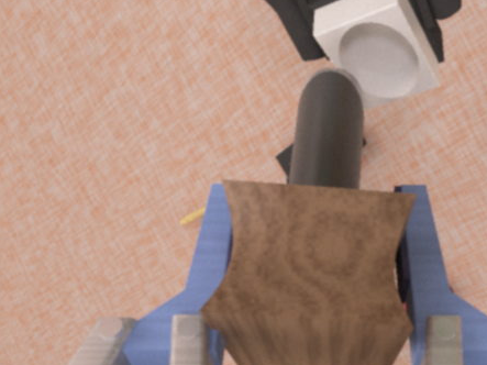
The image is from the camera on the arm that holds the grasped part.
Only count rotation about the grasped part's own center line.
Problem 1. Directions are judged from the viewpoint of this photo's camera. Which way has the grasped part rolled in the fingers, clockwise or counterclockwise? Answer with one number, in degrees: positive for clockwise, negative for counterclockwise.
0
